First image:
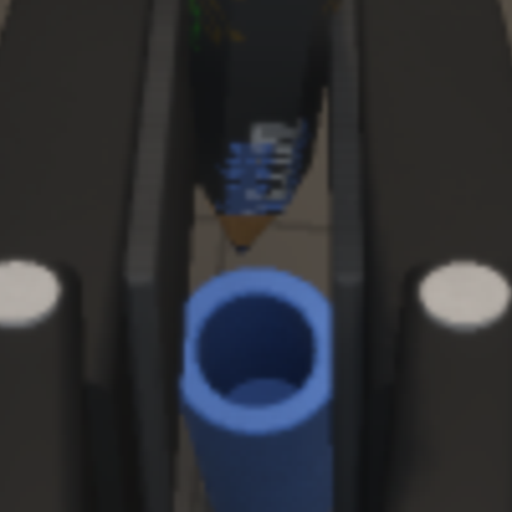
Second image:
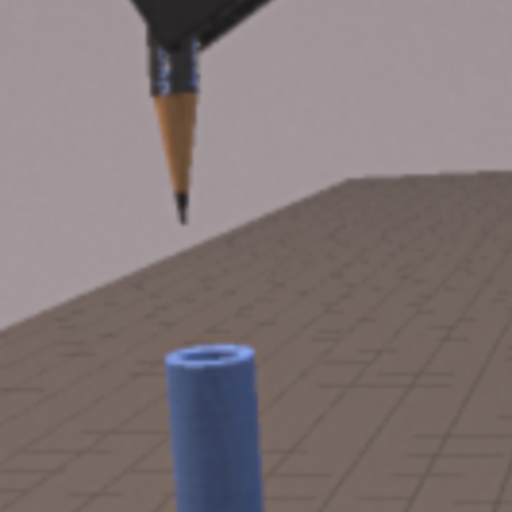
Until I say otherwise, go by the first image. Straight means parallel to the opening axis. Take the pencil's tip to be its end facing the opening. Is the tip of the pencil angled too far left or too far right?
Too far left
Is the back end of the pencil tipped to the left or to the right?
right
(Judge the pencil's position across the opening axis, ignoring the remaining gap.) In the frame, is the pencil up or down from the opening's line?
It's up from the line in the frame.
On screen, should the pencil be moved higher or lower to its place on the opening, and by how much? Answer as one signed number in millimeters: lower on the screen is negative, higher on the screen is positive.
-3.0 mm
